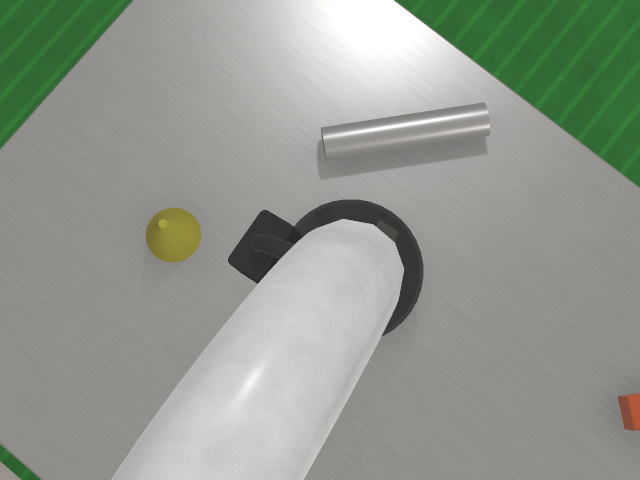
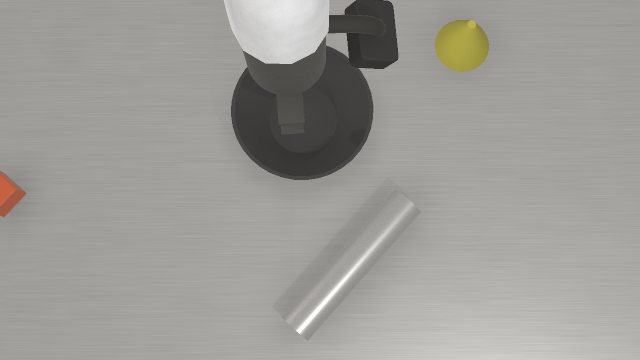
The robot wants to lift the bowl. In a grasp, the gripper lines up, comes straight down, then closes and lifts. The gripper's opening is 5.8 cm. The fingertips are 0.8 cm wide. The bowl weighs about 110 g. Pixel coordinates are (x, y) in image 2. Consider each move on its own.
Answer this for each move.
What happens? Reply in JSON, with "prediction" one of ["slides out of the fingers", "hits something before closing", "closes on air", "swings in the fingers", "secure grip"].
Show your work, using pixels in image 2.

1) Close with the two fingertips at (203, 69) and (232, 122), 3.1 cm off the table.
Way in: a finger hits the bowl at (235, 118).
Answer: {"prediction": "hits something before closing"}

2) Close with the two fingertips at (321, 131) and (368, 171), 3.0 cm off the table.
Way in: clear.
The fingers overlap it by 1.5 cm from their tips.
Width at the pads: 1.4 cm
Once gripped, the pads press on it about 20° from head-on.
Weight: about 110 g
Center of mass: (302, 116), 5.8 cm horizontally from the middle of where it's gripped
That's more twist than the pads can resist.
Answer: {"prediction": "swings in the fingers"}
